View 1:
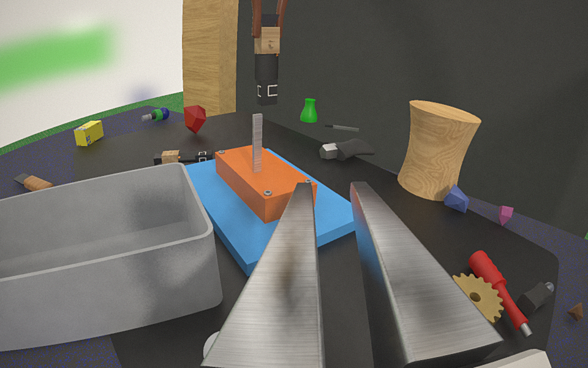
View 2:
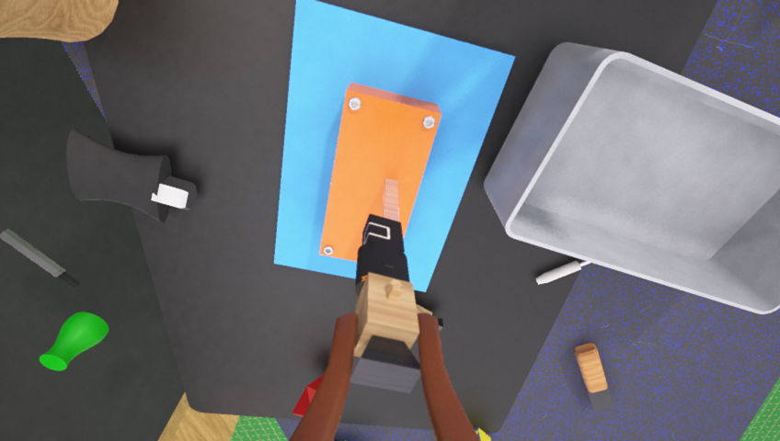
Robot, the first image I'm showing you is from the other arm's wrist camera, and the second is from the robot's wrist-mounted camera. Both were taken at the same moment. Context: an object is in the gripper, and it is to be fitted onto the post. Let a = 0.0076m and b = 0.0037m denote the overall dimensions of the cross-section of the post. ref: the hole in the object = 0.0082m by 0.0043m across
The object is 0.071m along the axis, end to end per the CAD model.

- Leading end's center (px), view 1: (266, 103)
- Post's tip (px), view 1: (257, 114)
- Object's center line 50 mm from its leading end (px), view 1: (266, 41)
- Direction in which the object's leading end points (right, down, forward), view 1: [-0.03, 0.87, 0.50]
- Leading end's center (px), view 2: (381, 227)
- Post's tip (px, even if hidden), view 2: (390, 229)
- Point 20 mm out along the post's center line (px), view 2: (389, 255)
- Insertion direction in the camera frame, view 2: [0.00, -0.52, 0.85]
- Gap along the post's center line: 10 mm
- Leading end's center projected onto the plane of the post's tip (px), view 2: (382, 216)
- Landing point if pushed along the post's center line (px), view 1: (266, 115)
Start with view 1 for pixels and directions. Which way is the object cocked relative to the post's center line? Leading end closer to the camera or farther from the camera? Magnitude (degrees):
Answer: Farther, 1°
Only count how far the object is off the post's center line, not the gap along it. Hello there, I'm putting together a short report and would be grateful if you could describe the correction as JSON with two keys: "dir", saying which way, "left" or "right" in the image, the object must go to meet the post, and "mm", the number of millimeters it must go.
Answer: {"dir": "left", "mm": 7}
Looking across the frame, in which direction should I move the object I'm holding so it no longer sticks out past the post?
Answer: To the left.
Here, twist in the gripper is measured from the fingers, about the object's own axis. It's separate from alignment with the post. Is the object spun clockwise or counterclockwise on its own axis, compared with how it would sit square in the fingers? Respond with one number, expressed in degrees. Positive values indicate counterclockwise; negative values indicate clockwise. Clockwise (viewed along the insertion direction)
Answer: -20
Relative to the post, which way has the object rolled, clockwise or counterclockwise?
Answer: Clockwise
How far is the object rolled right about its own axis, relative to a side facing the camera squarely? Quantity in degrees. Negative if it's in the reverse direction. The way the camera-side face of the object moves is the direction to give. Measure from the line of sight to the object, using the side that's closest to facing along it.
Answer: 24
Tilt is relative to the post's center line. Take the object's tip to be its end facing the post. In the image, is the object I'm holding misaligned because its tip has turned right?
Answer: Yes
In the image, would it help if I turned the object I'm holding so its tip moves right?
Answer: No
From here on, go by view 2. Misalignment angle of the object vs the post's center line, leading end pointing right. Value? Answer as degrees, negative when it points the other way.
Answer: -3
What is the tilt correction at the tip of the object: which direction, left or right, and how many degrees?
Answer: Right, 3°
